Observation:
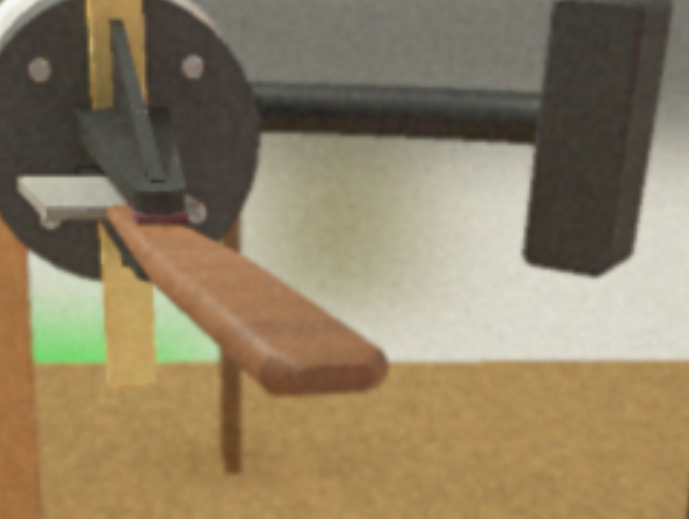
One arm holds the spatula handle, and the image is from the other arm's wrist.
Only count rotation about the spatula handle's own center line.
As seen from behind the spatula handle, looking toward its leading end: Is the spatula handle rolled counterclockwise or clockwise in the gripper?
Counterclockwise
